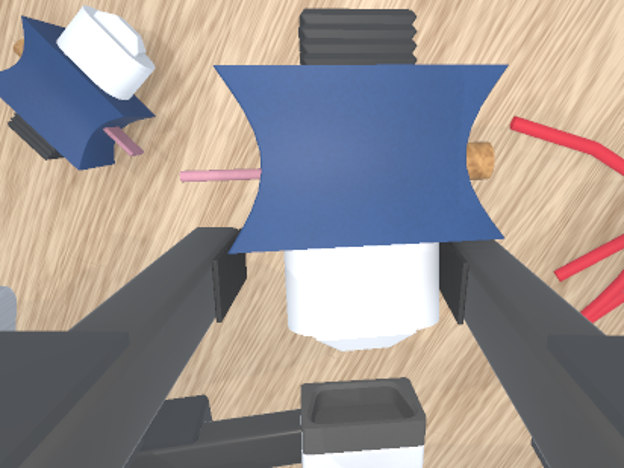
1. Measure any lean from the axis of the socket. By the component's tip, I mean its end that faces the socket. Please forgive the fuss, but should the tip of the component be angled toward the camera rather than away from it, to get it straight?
No
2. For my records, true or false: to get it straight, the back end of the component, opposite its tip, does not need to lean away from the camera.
True
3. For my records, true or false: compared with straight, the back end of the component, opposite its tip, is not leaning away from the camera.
False
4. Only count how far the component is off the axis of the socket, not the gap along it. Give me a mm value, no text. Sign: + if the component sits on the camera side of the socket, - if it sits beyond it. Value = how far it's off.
4.1
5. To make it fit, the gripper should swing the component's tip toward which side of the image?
Left
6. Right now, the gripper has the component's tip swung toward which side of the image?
Right
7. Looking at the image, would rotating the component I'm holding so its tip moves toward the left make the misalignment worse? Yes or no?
No
